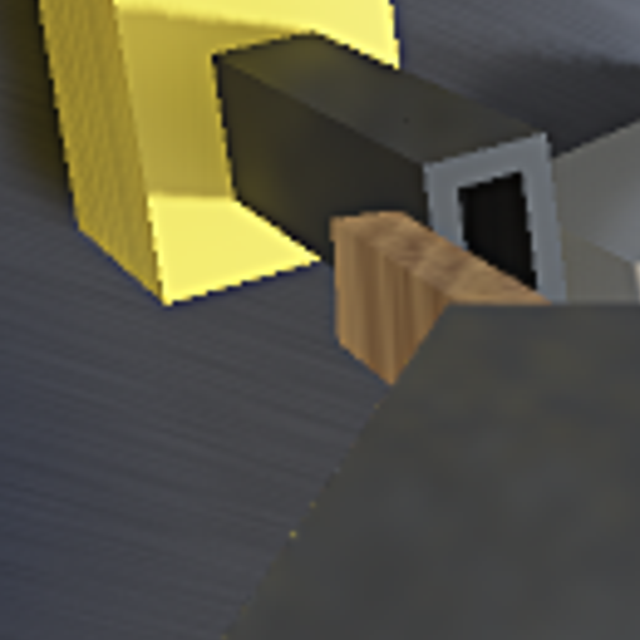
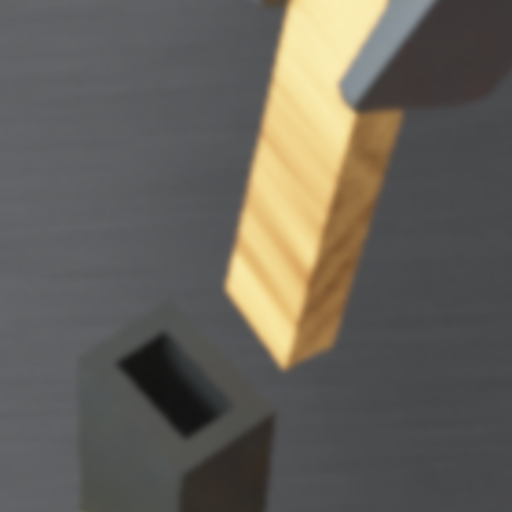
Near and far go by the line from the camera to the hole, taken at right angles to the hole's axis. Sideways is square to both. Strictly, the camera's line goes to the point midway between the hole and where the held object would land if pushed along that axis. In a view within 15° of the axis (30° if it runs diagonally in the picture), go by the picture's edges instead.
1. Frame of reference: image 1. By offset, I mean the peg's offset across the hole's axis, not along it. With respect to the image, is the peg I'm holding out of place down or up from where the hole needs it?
down

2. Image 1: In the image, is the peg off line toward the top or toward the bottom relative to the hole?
Toward the bottom

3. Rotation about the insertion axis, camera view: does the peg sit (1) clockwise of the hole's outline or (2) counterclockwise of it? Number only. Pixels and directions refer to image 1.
1

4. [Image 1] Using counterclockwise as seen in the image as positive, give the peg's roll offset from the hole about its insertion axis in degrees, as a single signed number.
-7

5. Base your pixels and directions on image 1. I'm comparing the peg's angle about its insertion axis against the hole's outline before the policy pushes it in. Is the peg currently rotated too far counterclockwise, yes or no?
No.

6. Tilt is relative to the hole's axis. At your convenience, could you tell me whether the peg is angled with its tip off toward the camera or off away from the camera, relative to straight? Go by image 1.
Away

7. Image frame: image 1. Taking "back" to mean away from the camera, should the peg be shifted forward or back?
back

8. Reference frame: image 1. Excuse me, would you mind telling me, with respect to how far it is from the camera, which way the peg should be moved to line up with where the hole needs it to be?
Farther from the camera

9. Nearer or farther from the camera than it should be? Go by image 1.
nearer
